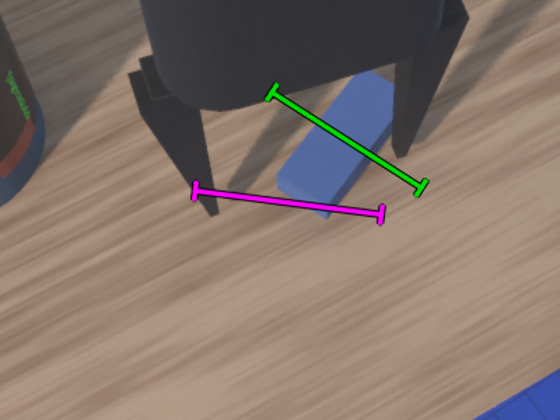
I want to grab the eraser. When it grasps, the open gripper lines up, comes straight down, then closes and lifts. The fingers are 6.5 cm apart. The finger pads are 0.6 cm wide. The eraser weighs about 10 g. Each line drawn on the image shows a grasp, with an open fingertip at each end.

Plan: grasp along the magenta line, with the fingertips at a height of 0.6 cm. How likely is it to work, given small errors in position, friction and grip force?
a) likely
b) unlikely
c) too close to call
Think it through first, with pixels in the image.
Open fingertips: [195, 190] and [381, 214]
Way in: clear.
The fingers overlap it by 0.6 cm from their tips.
They only catch its edge, so the first finger pushes it aside.
Answer: b
